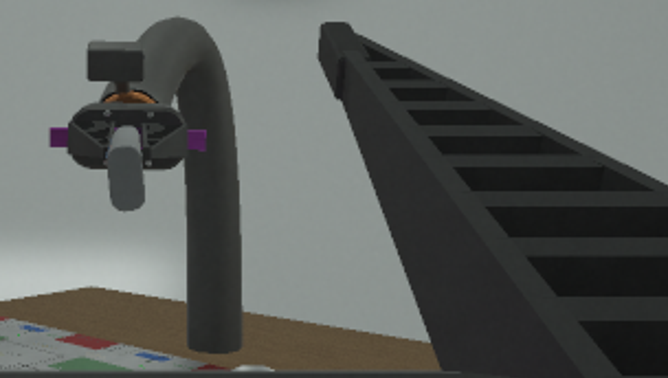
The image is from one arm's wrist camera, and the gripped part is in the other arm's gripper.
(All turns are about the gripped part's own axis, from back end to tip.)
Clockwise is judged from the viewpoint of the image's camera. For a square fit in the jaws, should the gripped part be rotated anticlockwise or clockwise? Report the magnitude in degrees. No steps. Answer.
clockwise, 7°
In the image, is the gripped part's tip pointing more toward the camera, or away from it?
toward
